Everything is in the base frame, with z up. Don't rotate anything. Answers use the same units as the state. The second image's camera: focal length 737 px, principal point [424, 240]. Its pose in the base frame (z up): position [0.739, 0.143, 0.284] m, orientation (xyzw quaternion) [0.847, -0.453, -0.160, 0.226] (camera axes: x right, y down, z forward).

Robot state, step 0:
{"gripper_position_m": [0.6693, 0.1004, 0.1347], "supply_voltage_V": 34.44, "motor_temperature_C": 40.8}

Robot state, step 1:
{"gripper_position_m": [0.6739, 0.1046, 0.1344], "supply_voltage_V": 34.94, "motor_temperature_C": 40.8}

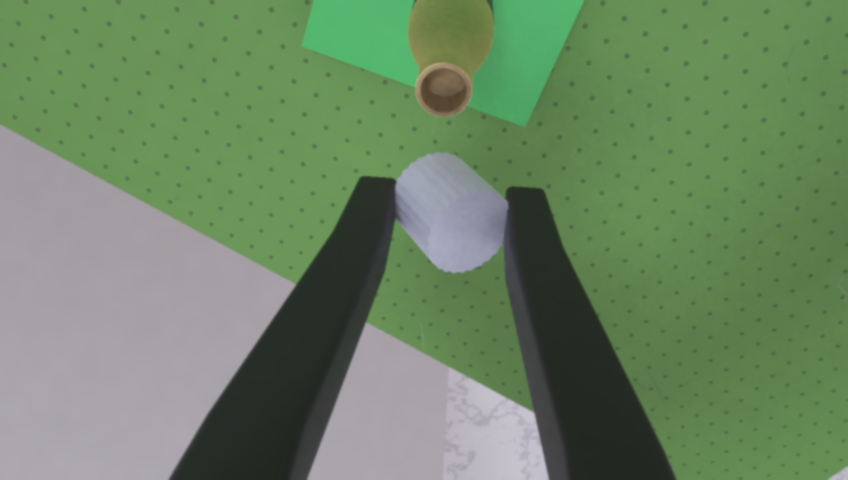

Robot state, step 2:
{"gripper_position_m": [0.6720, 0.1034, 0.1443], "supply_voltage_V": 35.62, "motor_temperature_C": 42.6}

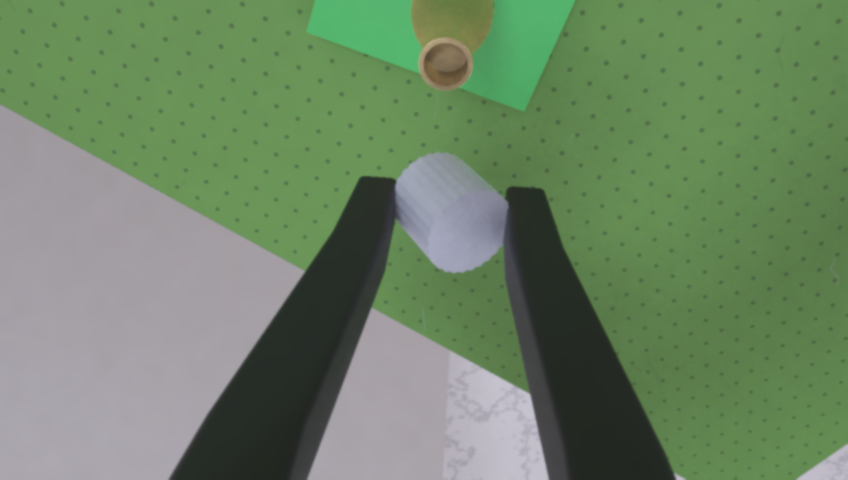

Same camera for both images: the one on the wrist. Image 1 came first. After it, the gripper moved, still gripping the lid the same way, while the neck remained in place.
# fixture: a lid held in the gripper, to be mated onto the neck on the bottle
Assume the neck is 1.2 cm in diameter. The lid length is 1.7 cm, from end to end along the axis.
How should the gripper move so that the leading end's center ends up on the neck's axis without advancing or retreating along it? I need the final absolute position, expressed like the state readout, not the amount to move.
[0.6932, 0.1144, 0.1443]
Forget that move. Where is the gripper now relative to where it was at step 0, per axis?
[0.0027, 0.0030, 0.0096]
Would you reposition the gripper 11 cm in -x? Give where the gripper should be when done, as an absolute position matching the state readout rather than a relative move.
[0.5620, 0.1034, 0.1443]
